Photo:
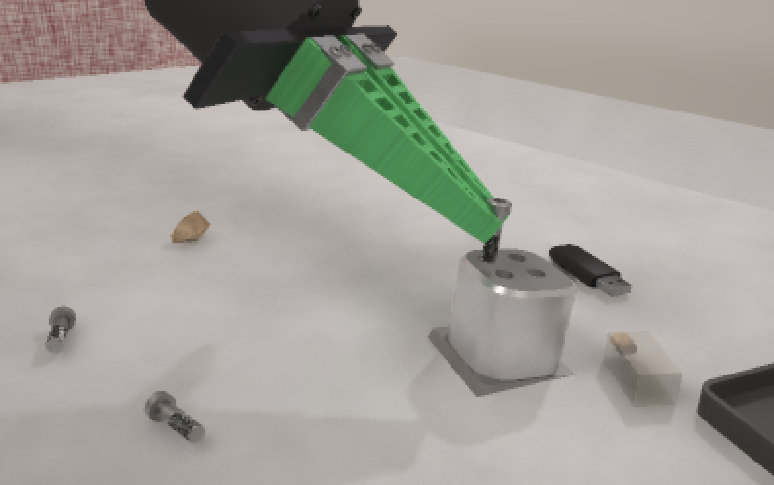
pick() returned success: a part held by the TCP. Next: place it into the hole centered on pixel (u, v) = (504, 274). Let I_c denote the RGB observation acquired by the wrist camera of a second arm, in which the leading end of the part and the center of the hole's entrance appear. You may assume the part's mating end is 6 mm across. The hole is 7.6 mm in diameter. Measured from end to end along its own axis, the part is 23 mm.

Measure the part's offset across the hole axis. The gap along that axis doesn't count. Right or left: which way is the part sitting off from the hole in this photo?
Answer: left
